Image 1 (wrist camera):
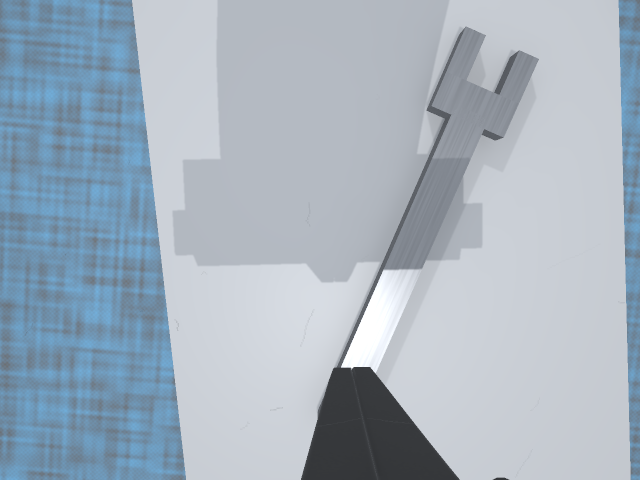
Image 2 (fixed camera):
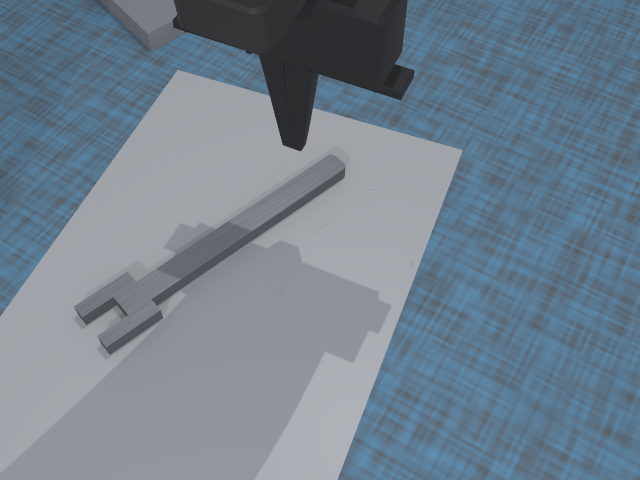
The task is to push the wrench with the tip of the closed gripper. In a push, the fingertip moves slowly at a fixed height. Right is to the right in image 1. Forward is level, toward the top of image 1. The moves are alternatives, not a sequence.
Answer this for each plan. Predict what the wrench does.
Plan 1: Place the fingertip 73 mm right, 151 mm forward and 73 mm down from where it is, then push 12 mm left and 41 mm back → It slides along with almost no turn.
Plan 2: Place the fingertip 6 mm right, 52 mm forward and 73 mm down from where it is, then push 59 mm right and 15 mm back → It slides, and turns counterclockwise by about 25° (seen from above).
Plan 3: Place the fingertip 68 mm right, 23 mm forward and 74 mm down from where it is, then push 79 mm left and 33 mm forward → It slides, and turns clockwise by about 35° (seen from above).
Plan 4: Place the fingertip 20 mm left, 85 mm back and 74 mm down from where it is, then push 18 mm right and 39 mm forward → It slides along with almost no turn.
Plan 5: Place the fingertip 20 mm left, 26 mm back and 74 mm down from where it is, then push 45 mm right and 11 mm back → It slides, and turns counterclockwise by about 15° (seen from above).
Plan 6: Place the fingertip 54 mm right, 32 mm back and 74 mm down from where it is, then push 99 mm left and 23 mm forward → It slides, and turns clockwise by about 30° (seen from above).
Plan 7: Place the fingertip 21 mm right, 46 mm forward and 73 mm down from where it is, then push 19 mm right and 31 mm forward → It slides along with almost no turn.
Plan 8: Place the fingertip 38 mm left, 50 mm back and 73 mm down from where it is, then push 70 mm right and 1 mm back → It slides, and turns counterclockwise by about 20° (seen from above).
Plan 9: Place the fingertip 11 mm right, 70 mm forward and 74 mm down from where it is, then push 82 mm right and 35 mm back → It slides, and turns clockwise by about 35° (seen from above).
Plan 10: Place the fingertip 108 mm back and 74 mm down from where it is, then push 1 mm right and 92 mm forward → It slides, and turns clockwise by about 5° (seen from above).
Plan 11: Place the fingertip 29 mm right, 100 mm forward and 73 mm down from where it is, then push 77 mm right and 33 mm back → It slides, and turns clockwise by about 35° (seen from above).
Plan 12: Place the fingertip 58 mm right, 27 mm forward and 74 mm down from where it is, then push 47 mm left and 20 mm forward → It slides, and turns clockwise by about 25° (seen from above).
